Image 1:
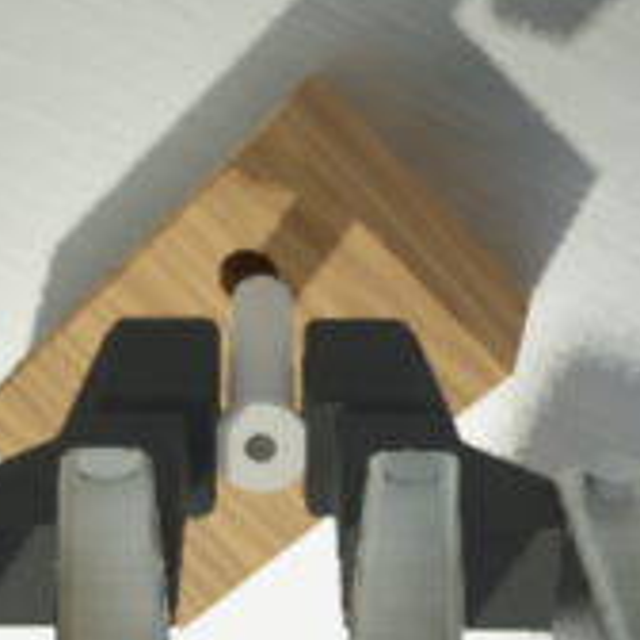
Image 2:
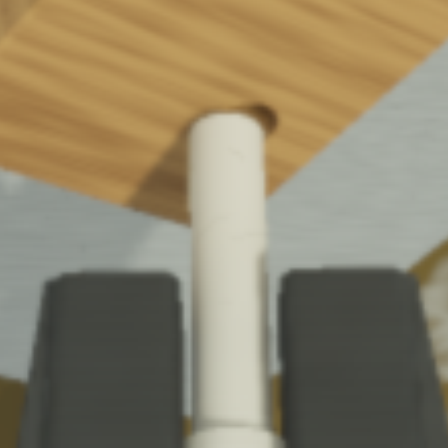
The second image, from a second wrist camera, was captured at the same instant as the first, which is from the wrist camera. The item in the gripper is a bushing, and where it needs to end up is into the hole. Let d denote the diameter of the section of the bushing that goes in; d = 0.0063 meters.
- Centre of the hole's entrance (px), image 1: (248, 278)
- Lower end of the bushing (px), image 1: (262, 303)
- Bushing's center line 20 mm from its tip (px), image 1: (261, 388)
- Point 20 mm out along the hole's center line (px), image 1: (194, 361)
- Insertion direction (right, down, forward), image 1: [0.24, -0.43, 0.87]
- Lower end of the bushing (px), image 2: (226, 135)
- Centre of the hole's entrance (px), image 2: (242, 128)
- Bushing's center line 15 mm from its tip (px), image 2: (229, 283)
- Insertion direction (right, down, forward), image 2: [-0.23, -0.74, 0.63]
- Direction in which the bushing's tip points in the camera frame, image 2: [0.01, -0.79, 0.62]
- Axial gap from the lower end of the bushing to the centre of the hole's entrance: 2 mm
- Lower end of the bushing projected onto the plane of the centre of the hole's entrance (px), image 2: (220, 119)
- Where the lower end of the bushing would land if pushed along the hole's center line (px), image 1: (266, 296)
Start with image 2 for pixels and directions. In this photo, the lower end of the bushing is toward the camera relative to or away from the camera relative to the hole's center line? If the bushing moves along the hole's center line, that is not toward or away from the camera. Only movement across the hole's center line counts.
Toward
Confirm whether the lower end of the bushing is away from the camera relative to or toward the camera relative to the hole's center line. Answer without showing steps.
Toward
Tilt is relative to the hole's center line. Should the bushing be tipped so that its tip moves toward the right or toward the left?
Its tip should move toward the left.
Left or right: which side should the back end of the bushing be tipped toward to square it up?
Right
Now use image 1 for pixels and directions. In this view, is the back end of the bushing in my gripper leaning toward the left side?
No
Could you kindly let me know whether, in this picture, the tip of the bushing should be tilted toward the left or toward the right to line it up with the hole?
The tip should be tilted toward the right.
